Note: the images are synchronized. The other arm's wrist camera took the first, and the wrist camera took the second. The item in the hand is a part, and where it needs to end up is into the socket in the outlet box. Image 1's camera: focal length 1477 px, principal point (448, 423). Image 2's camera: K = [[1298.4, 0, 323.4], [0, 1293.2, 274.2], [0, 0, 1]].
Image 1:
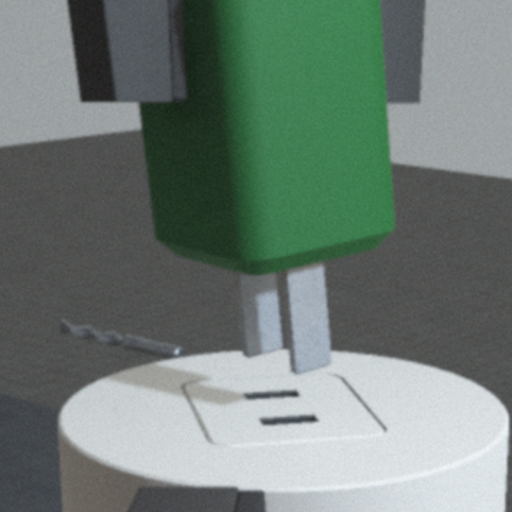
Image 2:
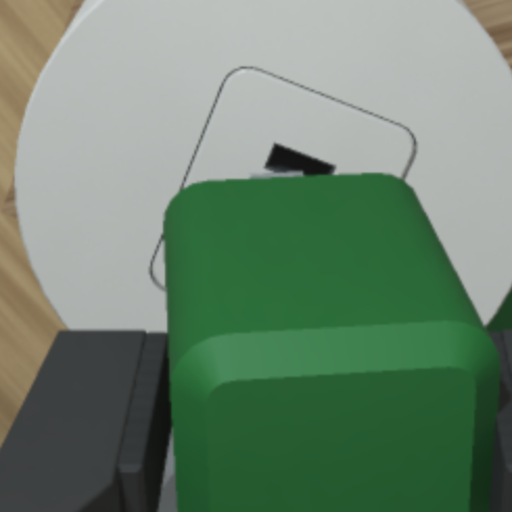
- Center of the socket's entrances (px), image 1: (280, 407)
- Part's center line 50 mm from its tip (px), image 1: (254, 15)

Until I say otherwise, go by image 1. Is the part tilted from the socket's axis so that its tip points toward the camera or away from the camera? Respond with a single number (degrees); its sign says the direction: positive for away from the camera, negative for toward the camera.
1
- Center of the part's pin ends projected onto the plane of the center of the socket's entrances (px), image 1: (286, 407)
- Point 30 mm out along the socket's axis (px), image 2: (286, 308)
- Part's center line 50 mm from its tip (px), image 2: (331, 446)
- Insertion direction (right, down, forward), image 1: [-0.03, 0.95, 0.32]

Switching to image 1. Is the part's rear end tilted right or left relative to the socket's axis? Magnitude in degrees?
Left, 5 degrees
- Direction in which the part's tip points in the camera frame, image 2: [-0.13, -0.43, 0.90]
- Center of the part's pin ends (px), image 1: (286, 361)
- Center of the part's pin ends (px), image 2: (276, 225)
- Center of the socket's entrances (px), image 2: (281, 210)
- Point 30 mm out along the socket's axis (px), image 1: (279, 209)

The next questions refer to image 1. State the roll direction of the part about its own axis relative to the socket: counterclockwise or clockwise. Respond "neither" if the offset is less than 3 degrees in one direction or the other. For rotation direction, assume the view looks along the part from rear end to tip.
Counterclockwise
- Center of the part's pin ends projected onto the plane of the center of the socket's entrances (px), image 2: (276, 205)
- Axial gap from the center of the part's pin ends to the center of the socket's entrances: 7 mm
